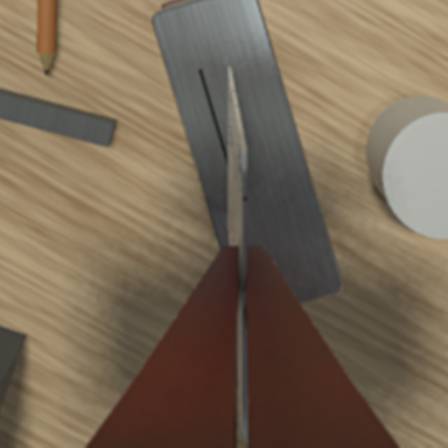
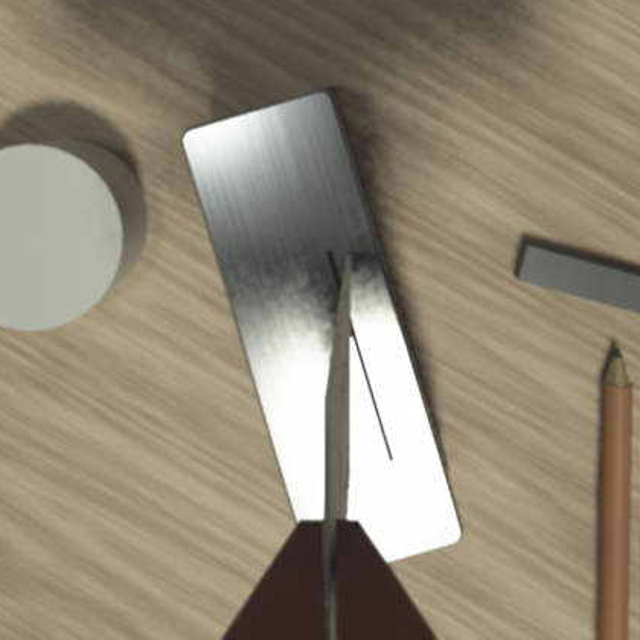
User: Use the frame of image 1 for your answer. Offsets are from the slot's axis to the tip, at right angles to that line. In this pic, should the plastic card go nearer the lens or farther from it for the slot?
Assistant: Farther

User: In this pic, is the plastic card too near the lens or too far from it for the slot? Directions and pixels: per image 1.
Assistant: Too near

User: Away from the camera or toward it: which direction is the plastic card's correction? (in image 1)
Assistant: Away from the camera.

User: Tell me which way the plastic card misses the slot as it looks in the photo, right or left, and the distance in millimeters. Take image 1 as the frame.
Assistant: Right, 2.8 millimeters

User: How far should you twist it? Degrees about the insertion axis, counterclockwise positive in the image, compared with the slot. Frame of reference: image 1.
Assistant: +17

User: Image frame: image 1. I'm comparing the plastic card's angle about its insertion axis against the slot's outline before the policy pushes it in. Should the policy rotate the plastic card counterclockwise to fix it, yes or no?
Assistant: Yes.

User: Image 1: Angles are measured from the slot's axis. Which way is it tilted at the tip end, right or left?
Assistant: left

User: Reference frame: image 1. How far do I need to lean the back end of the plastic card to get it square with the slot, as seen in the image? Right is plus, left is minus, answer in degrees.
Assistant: -2°
